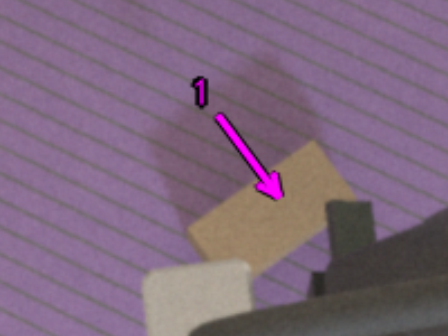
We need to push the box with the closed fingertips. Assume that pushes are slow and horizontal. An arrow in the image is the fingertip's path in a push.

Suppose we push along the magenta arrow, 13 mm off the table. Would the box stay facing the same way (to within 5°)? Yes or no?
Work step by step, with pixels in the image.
The push goes from (219, 117) to (277, 194).
In the image, it goes mostly down.
The center of mass is at (270, 219).
The push's line passes right of the center of mass.
Pushing down, right of the center of mass, turns it clockwise.
Answer: No
